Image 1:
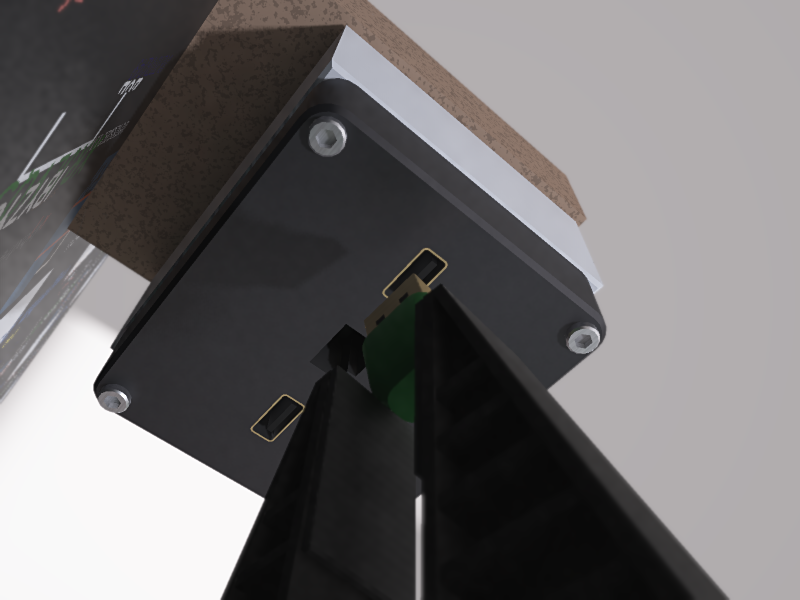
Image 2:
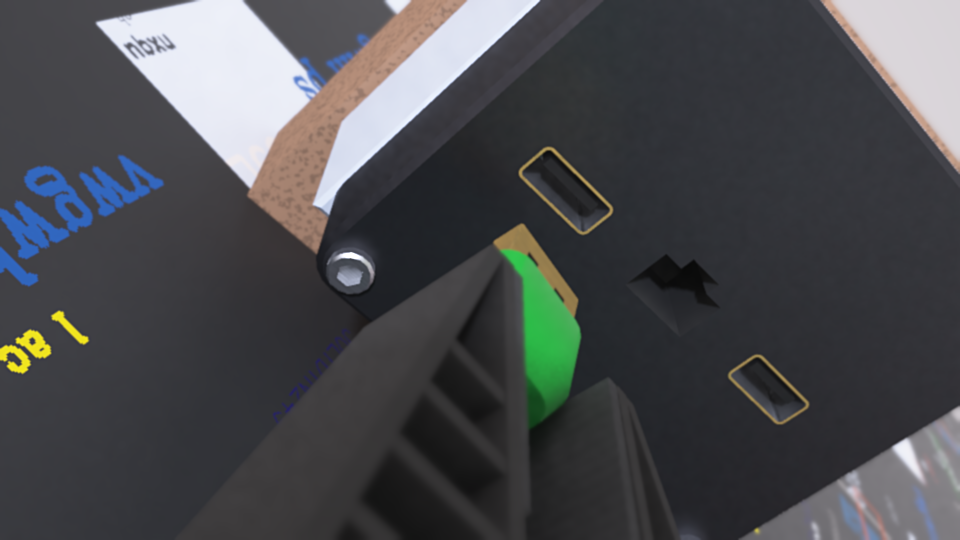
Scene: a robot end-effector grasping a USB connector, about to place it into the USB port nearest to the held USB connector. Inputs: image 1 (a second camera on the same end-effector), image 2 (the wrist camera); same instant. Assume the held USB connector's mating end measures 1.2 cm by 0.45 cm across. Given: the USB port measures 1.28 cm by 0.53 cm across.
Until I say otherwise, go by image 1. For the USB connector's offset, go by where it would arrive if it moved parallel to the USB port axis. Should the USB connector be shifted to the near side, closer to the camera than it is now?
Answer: No
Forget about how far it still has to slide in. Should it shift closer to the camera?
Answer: No
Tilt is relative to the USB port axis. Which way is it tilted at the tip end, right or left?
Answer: left
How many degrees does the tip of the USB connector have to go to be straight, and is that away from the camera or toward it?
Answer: 10°, toward the camera
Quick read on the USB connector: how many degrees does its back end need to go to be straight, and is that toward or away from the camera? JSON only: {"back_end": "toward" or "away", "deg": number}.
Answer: {"back_end": "away", "deg": 10}
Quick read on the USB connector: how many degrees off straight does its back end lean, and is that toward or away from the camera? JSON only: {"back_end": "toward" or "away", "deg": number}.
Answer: {"back_end": "toward", "deg": 10}
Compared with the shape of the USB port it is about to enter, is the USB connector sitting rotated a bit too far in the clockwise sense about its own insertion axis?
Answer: Yes
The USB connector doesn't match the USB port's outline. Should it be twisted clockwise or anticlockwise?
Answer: anticlockwise
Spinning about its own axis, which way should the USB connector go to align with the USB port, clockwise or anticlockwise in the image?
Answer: It should go anticlockwise.
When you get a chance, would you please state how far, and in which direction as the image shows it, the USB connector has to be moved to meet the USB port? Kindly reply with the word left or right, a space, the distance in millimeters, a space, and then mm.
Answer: right 3.0 mm
